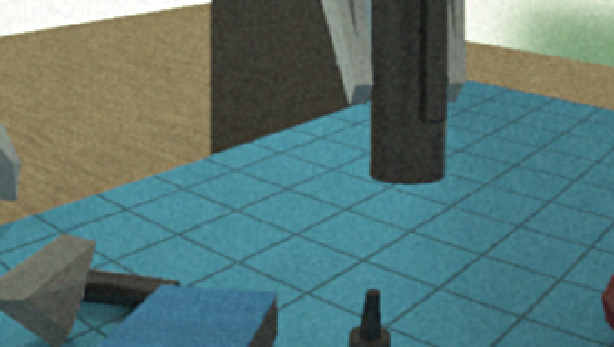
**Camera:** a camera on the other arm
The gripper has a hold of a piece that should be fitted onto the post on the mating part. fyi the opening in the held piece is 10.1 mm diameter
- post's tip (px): (373, 291)
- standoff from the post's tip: 26.6 mm
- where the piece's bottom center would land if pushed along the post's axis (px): (396, 305)
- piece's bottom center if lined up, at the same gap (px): (381, 166)
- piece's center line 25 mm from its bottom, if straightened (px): (416, 39)
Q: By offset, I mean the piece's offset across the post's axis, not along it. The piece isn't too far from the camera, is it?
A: No, it isn't.
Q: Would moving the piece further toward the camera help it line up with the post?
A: No
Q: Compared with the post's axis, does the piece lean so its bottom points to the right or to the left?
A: right
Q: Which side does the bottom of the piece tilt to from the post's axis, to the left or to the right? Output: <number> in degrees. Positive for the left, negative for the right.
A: -2.8
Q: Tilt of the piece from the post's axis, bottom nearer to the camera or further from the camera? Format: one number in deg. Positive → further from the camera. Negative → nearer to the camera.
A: -9.7
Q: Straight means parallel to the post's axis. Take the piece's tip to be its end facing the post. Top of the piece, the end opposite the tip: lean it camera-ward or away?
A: Camera-ward
